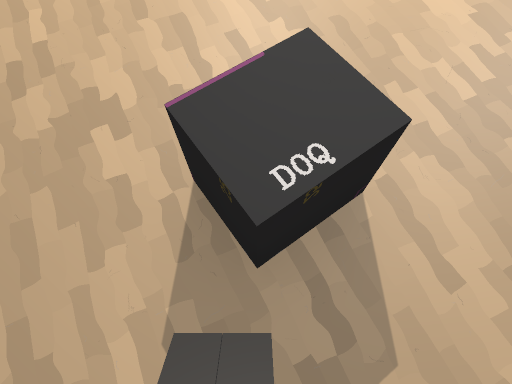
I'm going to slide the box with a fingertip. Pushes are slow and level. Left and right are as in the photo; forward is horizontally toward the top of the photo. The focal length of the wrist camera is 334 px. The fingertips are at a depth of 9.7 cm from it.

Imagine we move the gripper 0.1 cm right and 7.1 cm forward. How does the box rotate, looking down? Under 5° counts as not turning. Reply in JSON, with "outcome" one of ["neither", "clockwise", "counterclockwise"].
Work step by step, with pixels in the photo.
The push goes from [223, 354] to [234, 146].
In the photo, it goes mostly up.
The center of mass is at [281, 156]. Projected to the push's height, it's at [285, 118].
The push's line passes left of the center of mass.
Pushing up, left of the center of mass, turns it clockwise.
Answer: {"outcome": "clockwise"}
